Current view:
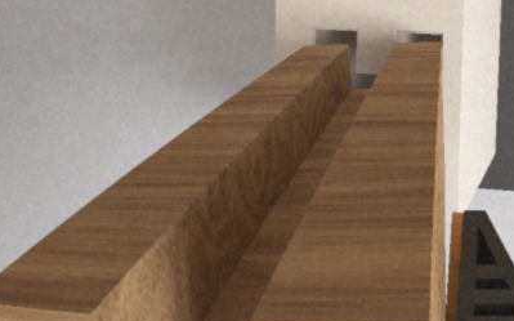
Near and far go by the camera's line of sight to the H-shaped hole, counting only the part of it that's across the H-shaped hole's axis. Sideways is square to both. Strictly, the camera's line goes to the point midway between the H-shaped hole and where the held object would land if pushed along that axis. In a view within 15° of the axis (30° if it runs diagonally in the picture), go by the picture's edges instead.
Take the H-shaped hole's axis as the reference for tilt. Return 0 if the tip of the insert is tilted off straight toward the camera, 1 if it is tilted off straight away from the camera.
1

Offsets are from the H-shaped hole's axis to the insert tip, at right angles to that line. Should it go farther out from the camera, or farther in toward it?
Farther out from the camera, 1.7 mm.

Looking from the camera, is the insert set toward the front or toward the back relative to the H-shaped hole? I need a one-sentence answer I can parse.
It is set toward the front.

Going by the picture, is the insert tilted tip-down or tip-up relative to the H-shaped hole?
tip-up

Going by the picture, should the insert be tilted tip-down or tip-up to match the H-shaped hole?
tip-down

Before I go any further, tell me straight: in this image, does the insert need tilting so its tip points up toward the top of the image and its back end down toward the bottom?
No

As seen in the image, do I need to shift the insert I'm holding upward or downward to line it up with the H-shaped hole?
upward

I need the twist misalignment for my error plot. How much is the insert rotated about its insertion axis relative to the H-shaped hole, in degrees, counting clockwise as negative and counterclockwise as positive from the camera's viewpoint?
3°

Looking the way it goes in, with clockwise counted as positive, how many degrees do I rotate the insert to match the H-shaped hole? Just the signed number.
+3

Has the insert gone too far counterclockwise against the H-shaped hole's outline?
Yes
